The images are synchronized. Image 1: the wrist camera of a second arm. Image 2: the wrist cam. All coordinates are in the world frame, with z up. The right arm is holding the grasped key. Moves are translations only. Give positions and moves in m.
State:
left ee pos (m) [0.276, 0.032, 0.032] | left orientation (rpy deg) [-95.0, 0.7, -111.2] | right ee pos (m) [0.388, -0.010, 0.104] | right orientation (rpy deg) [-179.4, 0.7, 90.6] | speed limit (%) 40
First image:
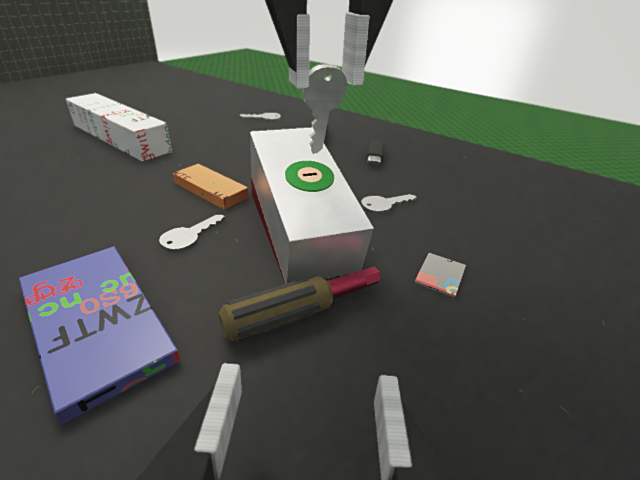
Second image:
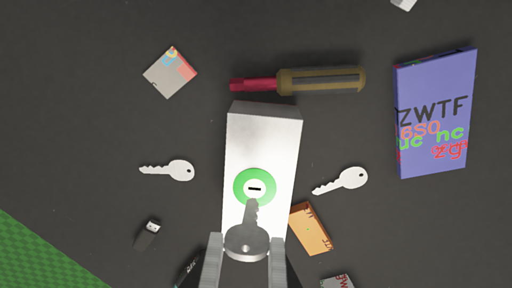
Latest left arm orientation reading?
[-95.0, 0.7, -111.2]
